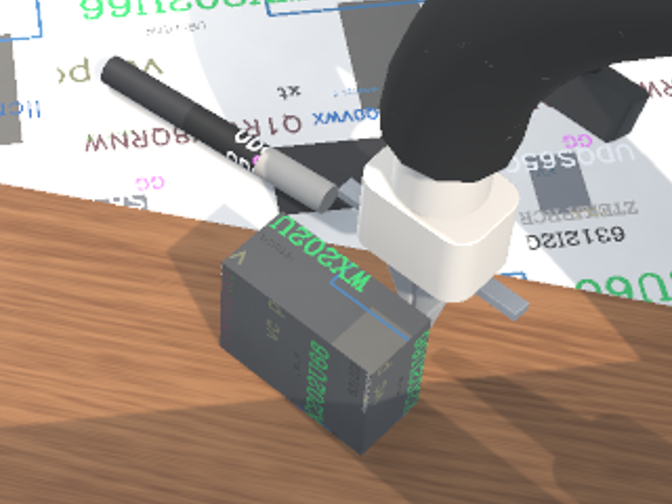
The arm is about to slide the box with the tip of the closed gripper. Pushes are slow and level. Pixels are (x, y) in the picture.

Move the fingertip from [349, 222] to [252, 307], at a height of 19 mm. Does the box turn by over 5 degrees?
Yes.
